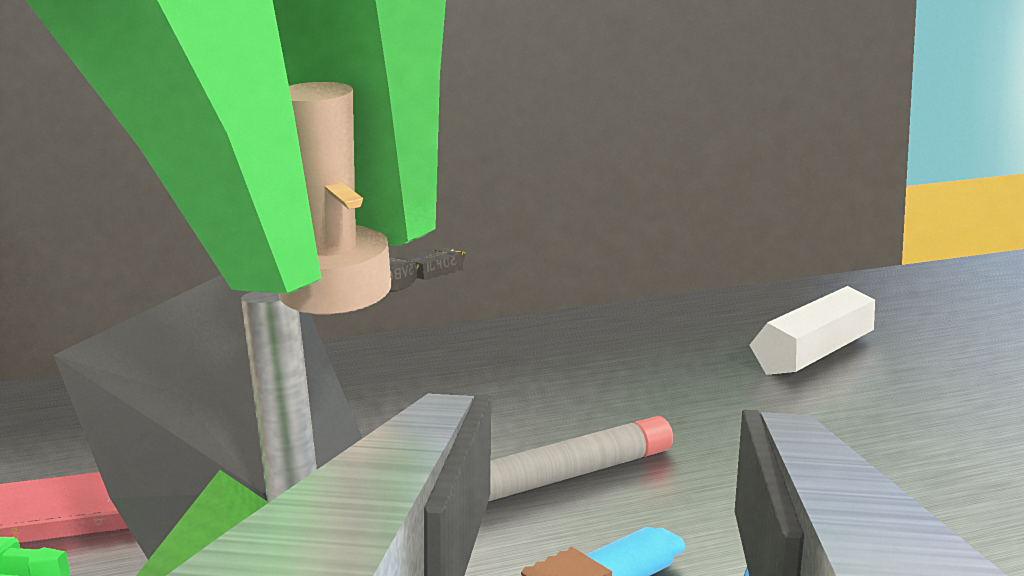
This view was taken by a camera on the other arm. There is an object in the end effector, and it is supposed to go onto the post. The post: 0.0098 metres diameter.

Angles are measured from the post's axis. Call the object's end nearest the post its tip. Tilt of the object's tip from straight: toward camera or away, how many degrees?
Away, 11°

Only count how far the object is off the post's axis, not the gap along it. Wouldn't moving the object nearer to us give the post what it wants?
No

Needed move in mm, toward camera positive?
-8 mm

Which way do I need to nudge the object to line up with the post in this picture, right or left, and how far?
Left, 11 mm

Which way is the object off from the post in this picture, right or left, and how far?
Right, 11 mm

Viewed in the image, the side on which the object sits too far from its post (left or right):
Right
